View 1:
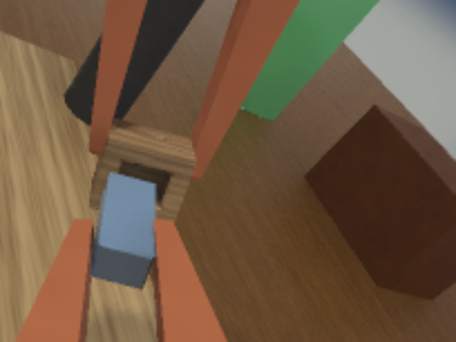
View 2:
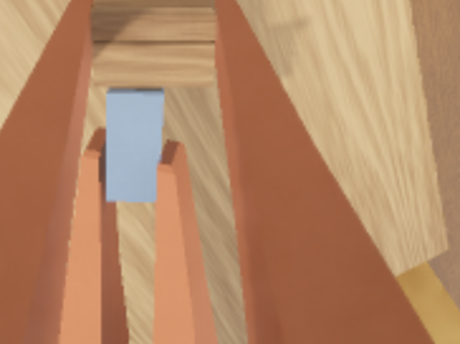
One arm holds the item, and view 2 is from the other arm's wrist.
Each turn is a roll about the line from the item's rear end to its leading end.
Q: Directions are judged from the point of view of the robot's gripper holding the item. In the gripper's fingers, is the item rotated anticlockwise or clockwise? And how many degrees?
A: clockwise, 15 degrees

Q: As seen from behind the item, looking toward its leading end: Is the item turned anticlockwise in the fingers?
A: no
